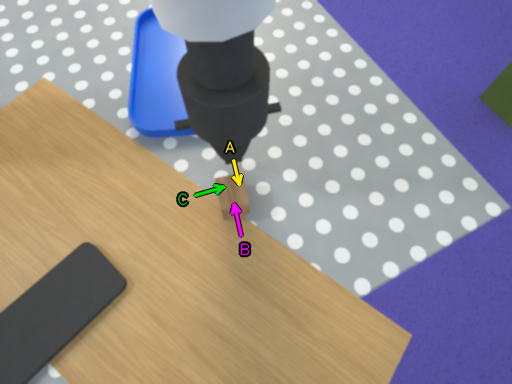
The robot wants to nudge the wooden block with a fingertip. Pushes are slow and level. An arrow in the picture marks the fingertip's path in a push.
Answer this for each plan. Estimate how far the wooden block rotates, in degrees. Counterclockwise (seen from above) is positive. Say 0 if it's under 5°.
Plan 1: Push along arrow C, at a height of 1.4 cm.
-42
